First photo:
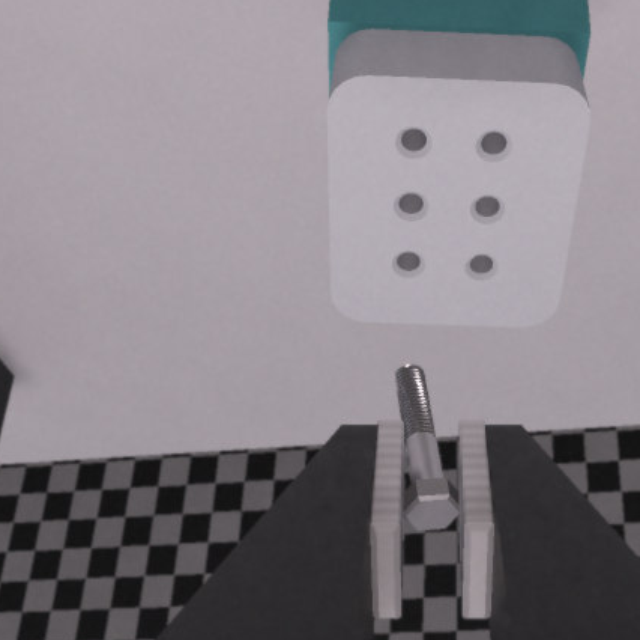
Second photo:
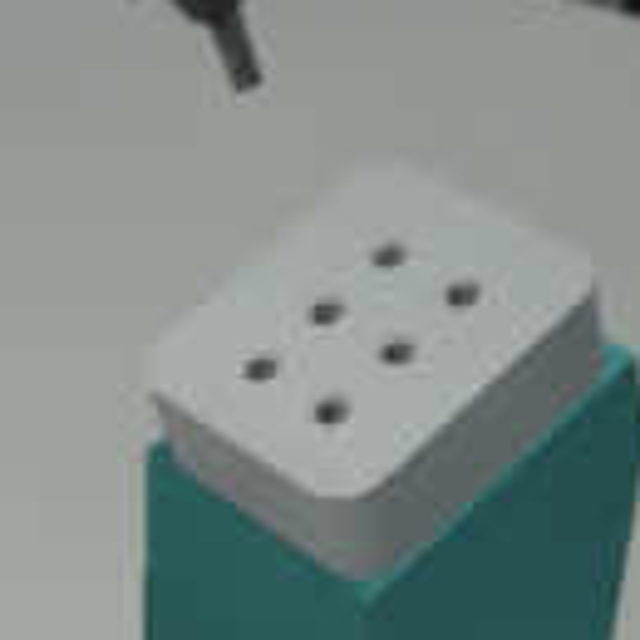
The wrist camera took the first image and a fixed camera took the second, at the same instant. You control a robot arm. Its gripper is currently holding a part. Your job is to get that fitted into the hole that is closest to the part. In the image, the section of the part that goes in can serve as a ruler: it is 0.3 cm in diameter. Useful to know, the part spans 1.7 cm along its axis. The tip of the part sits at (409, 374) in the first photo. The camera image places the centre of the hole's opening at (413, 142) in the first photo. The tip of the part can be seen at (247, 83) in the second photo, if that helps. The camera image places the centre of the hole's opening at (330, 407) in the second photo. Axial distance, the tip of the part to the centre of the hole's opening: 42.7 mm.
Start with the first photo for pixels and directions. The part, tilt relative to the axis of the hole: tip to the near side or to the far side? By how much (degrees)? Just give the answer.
near side, 1°

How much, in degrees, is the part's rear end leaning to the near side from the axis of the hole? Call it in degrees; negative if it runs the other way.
-1

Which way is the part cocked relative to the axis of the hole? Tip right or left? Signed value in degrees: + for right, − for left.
-7

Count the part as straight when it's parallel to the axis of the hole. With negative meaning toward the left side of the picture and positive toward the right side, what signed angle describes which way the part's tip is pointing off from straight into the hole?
-7°

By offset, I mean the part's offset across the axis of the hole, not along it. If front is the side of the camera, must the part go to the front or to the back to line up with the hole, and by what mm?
To the front, 0.9 mm.

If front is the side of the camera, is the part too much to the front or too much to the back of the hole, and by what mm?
Too much to the back, 0.9 mm.
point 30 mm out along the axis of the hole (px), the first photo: (411, 287)
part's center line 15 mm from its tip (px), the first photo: (429, 494)
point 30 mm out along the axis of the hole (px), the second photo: (269, 194)
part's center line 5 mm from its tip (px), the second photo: (230, 36)
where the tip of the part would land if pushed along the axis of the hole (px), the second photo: (335, 402)
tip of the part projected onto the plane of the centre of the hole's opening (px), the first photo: (413, 148)

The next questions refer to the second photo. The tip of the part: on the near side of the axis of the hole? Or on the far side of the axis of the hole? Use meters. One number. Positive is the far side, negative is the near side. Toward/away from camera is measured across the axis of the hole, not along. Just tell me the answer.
0.0005

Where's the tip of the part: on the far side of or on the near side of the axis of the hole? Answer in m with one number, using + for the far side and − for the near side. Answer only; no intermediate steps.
0.0005

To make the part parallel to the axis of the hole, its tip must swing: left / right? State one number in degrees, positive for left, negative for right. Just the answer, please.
3

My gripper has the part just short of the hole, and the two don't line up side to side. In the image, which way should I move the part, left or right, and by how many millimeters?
Left, 0.7 mm

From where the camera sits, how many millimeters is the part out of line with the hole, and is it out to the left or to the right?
0.7 mm, to the right
